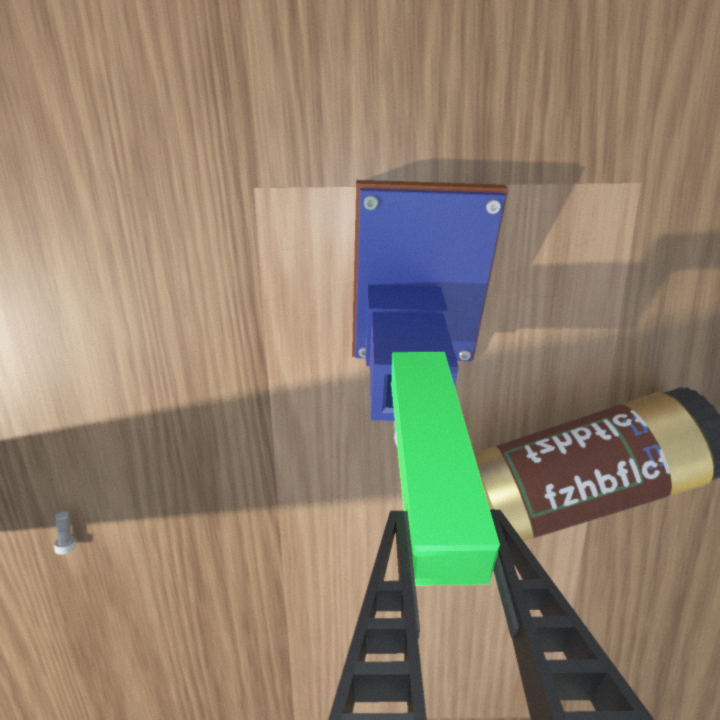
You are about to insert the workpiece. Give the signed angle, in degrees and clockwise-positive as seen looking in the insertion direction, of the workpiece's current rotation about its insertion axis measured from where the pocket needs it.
-3°
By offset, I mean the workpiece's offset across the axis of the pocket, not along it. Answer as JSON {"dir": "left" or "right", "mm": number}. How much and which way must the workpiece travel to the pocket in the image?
{"dir": "left", "mm": 3.5}
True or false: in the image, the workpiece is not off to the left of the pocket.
True
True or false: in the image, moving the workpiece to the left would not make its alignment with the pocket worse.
True
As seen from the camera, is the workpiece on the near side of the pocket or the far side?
near
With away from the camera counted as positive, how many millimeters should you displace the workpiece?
19.2 mm
